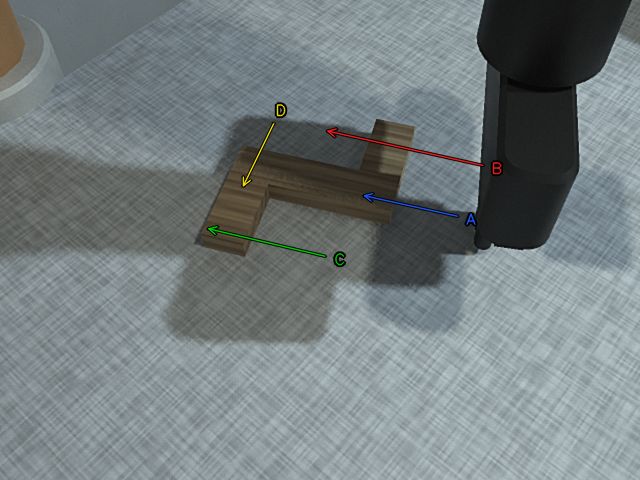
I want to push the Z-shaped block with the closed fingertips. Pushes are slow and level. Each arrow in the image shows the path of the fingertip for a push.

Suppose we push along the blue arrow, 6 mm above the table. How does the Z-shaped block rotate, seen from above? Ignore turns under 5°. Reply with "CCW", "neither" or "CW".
neither

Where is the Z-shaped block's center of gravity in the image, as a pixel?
(314, 184)
